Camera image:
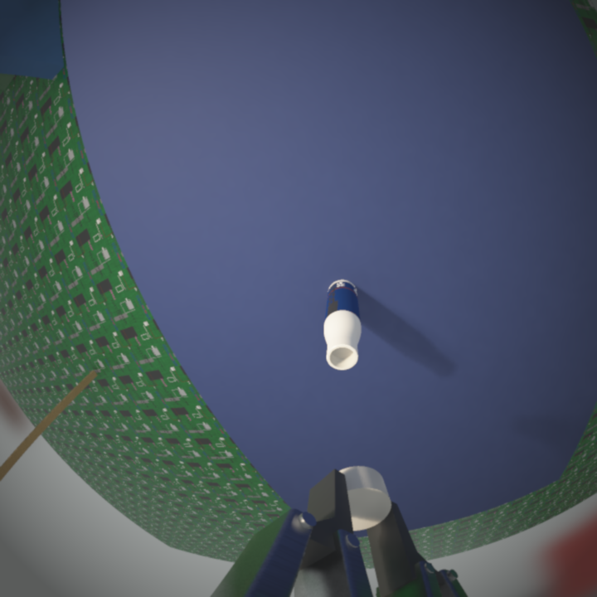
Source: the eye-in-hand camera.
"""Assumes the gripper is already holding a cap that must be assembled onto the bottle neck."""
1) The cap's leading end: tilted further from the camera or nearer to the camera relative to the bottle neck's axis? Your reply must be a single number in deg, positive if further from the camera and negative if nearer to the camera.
21.2
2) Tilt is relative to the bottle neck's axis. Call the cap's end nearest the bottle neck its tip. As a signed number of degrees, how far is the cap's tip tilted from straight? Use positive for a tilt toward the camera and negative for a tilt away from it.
-21.2°
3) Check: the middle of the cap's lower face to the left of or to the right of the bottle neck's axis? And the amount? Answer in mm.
Right, 6.9 mm
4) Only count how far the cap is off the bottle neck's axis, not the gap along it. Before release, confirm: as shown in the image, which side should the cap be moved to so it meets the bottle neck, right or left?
Left
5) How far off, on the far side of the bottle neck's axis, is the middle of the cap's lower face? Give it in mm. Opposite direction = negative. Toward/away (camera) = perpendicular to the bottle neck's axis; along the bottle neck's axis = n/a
4.5
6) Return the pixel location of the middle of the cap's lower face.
[354, 488]
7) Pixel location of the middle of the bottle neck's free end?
[342, 357]
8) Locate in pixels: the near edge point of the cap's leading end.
[354, 466]
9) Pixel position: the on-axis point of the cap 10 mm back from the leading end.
[357, 503]
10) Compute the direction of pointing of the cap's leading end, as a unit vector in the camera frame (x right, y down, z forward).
[0.04, -0.01, 1.00]
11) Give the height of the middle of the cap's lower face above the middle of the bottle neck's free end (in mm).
91.2 mm
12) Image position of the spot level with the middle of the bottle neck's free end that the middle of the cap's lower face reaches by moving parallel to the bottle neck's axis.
[353, 363]
